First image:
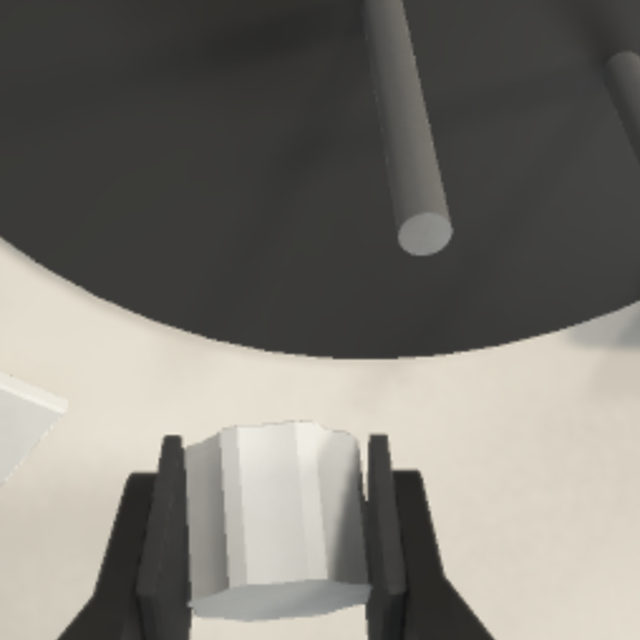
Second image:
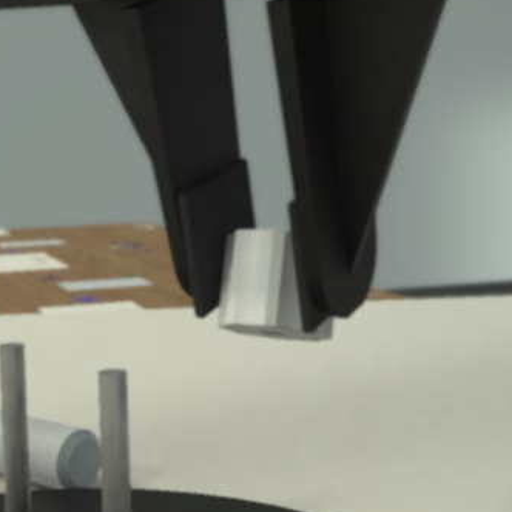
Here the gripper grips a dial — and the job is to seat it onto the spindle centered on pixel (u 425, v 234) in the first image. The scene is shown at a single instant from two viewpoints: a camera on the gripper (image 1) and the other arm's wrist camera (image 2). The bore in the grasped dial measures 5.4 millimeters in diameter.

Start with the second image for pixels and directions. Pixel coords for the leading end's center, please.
(274, 333)
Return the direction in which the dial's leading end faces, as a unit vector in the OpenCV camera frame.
[-0.12, 0.98, -0.15]
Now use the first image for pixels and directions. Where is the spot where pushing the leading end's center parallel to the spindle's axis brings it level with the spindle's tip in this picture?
(269, 432)
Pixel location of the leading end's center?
(270, 454)
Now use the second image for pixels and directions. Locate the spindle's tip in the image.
(112, 371)
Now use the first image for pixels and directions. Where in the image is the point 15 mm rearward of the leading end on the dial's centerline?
(280, 582)
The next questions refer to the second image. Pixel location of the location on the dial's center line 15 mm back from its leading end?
(282, 252)
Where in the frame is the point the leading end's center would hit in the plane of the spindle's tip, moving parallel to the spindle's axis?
(274, 350)
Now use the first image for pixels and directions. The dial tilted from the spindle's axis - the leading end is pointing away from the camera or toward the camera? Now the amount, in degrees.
toward, 18 deg
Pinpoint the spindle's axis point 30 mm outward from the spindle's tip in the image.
(474, 493)
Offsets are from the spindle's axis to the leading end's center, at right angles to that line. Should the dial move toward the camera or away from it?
toward
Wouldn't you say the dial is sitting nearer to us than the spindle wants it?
No
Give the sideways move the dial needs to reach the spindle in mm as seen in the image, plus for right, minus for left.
+18 mm
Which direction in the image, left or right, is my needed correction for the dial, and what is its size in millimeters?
Right, 18 mm
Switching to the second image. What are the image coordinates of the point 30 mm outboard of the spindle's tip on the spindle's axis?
(106, 197)
